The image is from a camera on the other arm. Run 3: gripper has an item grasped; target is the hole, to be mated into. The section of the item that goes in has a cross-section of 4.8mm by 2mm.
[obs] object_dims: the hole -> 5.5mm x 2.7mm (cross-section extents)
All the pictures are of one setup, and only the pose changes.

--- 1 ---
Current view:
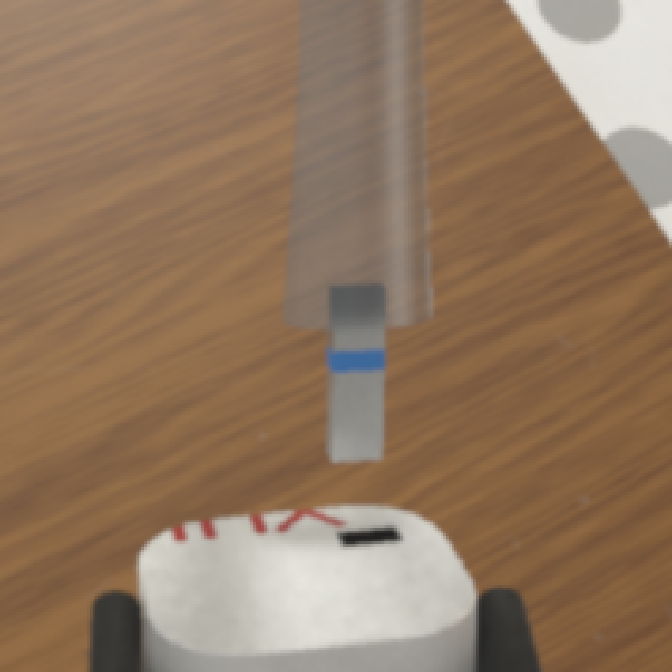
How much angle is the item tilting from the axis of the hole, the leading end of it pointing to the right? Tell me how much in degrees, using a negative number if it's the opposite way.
-2

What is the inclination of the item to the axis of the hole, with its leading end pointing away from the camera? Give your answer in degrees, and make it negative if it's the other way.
-3
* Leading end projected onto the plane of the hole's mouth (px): (355, 531)
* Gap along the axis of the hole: 0.8 cm

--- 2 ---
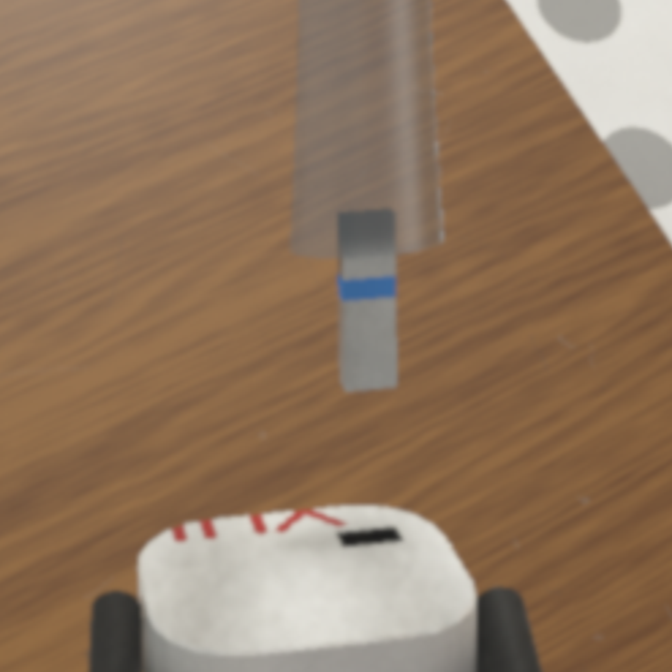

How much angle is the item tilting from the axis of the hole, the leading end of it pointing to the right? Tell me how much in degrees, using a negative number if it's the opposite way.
0

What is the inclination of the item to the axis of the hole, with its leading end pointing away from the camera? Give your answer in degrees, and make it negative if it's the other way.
0
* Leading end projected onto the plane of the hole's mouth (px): (369, 536)
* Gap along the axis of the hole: 1.5 cm

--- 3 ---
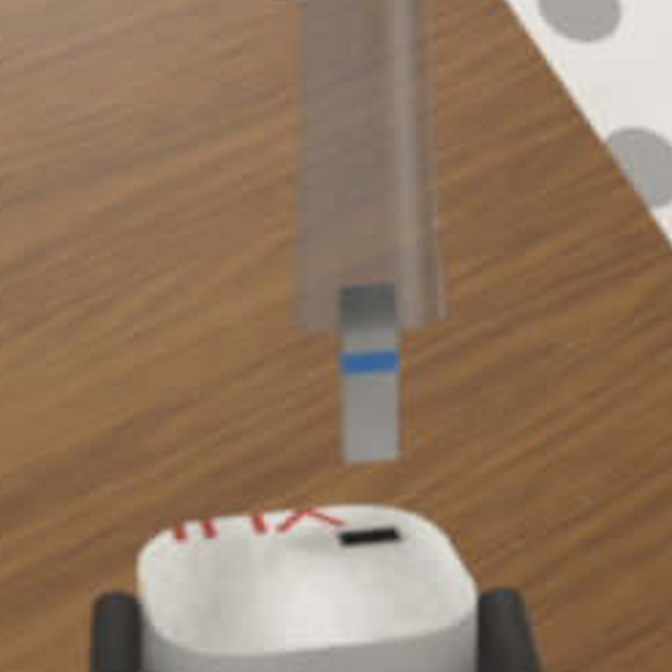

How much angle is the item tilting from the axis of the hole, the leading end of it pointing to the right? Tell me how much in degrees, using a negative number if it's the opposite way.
0

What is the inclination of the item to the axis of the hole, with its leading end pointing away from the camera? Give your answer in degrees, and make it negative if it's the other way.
0
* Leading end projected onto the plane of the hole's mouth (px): (370, 536)
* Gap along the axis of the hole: 0.8 cm

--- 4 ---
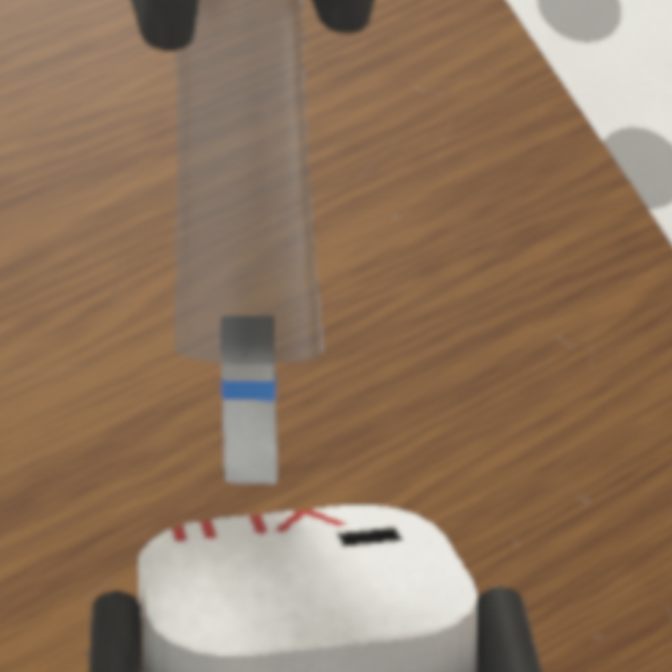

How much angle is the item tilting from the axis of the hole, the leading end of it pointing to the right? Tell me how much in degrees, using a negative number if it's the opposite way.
0

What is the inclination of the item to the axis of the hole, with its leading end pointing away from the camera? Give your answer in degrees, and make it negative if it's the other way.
3
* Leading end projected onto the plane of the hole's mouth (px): (253, 522)
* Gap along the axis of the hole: 0.5 cm

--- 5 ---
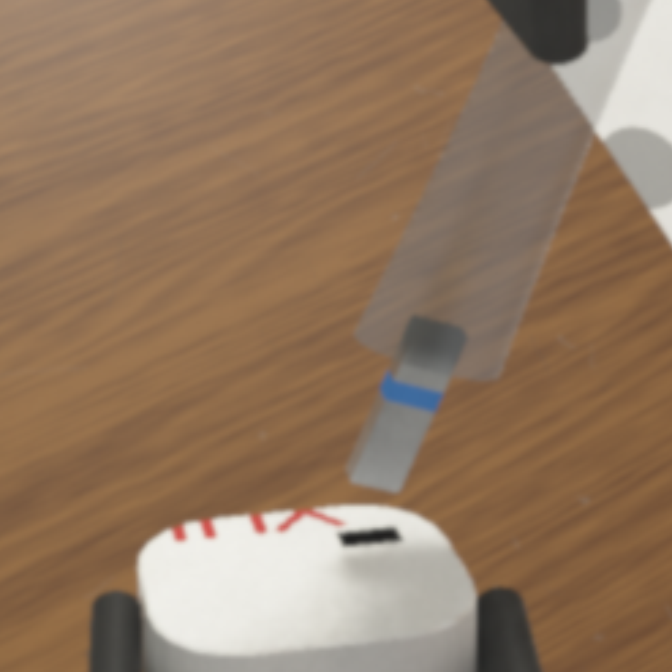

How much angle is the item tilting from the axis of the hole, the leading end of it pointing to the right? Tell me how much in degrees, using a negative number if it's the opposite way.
-21

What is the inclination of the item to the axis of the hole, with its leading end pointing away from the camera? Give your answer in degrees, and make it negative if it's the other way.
2
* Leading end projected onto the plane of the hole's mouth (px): (372, 556)
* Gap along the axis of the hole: 0.7 cm
